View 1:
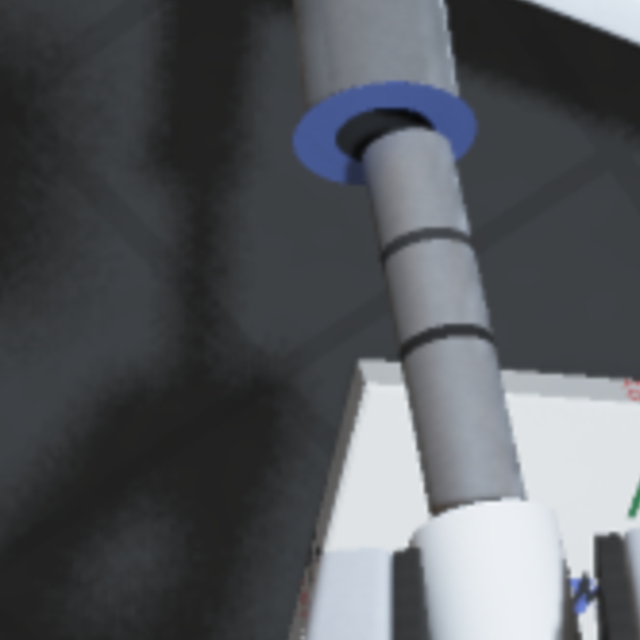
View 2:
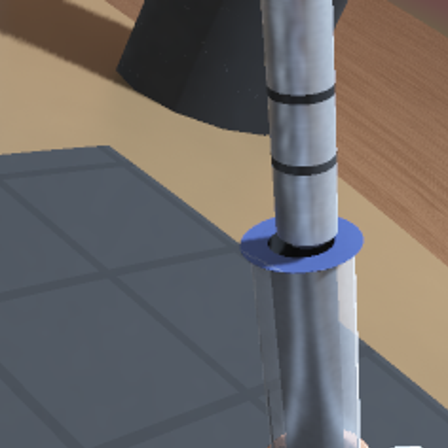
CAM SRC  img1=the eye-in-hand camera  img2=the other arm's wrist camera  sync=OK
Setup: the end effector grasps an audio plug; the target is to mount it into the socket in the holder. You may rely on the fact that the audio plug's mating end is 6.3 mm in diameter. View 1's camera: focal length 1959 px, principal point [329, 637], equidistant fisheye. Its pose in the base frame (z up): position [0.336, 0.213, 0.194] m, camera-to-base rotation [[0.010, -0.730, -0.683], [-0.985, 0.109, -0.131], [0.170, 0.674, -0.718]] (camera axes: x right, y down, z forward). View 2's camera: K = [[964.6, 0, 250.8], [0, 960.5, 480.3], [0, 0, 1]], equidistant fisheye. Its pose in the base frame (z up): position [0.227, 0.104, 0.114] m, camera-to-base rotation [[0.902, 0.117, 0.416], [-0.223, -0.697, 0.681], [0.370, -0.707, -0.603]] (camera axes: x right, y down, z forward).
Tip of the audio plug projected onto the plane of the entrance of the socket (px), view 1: [402, 132]
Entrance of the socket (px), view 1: [384, 135]
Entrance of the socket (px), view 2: [301, 241]

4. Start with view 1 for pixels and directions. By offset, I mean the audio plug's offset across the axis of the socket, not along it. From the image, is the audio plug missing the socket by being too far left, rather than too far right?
No
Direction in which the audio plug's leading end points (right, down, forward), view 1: [-0.15, -0.93, 0.34]
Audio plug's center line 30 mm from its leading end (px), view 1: [483, 532]
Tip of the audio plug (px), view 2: [307, 237]
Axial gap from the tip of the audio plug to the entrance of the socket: 1 mm
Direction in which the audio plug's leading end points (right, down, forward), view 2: [0.07, 0.68, 0.73]
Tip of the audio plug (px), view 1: [404, 144]
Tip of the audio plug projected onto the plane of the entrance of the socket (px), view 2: [307, 246]
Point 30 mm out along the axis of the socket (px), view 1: [431, 523]

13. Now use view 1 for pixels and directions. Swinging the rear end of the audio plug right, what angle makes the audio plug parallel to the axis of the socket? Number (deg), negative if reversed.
-4

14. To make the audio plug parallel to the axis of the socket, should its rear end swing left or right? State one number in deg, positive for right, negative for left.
-4
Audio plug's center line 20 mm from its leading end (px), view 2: [299, 57]

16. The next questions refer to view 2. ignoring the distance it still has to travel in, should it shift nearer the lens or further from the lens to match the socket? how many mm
further from the lens, 1 mm
